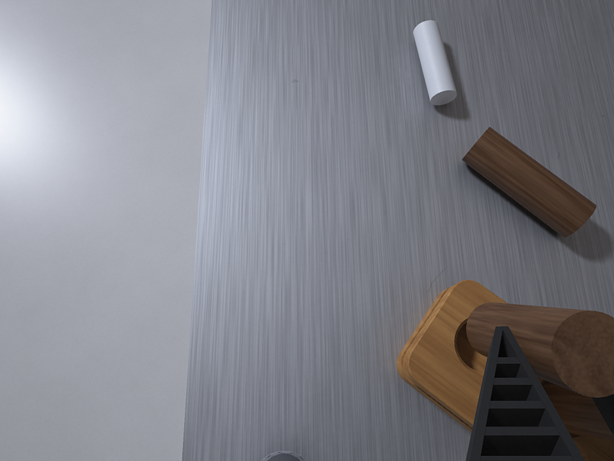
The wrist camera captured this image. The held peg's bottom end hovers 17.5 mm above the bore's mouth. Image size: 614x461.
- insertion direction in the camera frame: [-0.04, 0.31, 0.95]
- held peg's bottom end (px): [493, 330]

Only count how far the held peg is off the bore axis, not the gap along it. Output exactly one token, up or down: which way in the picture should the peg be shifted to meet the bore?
down

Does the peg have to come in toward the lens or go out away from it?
out

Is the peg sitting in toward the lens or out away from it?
in

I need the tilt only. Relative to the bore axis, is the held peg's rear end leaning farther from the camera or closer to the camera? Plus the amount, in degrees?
4° closer

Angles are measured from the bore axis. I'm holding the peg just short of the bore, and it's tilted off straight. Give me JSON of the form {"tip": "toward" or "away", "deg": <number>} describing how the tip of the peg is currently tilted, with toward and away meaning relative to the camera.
{"tip": "away", "deg": 4}
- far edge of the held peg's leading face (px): [520, 325]
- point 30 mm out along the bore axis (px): [523, 338]
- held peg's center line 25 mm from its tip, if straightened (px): [531, 321]
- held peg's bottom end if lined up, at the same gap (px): [504, 341]
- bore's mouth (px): [483, 344]

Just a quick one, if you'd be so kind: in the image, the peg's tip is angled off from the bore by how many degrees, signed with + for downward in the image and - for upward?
-10°

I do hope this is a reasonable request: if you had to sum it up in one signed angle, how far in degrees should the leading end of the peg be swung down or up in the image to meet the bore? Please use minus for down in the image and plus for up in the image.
-10°
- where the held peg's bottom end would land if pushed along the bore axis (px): [473, 334]
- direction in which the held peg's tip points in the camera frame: [0.00, 0.13, 0.99]
